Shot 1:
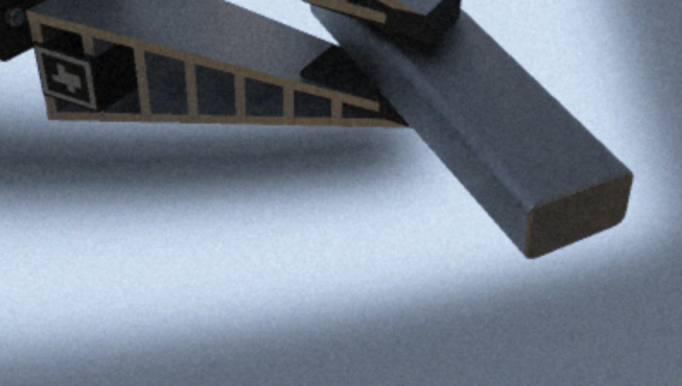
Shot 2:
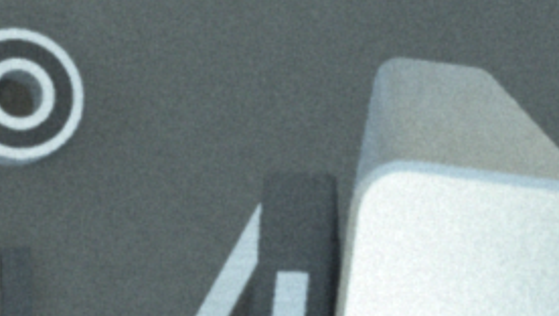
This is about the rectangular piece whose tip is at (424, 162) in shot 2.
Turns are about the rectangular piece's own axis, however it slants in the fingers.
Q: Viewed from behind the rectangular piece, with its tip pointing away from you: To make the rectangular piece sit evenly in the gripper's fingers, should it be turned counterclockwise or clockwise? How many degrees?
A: counterclockwise, 7 degrees
